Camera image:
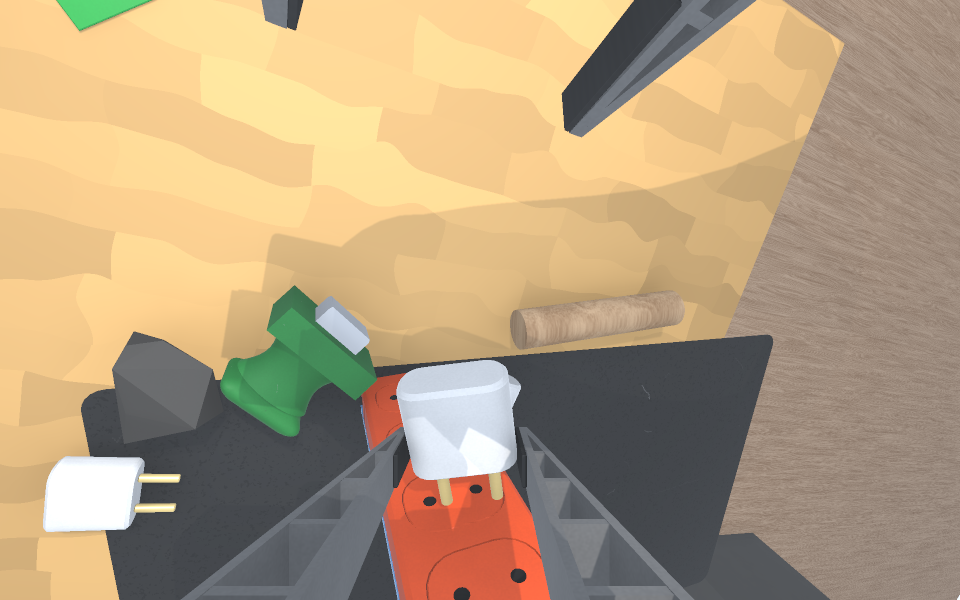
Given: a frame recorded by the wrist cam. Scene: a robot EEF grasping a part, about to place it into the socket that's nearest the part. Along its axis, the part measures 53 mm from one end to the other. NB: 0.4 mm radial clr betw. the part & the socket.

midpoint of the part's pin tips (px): (472, 499)
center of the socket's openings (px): (453, 495)
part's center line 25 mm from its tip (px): (463, 445)
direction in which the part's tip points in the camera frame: [0.12, 0.93, 0.35]
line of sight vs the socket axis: 48 deg
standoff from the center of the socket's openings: 5.0 mm
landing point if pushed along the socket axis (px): (472, 509)

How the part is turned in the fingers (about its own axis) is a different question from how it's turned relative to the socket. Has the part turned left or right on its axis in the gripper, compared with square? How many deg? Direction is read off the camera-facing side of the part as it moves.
1 deg right

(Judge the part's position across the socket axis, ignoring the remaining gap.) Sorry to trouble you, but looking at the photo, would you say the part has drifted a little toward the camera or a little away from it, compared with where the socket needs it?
toward

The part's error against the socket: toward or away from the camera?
Toward

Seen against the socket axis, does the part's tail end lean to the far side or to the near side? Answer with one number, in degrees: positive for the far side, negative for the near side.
-2

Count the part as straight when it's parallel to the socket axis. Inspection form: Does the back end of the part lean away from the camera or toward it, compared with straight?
The back end leans 2° toward the camera.

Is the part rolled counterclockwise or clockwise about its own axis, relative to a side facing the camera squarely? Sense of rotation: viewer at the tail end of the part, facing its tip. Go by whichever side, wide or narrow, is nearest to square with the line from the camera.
clockwise

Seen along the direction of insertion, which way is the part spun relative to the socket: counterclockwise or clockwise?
It's spun clockwise.

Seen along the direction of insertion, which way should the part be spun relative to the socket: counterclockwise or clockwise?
It should be spun counterclockwise.
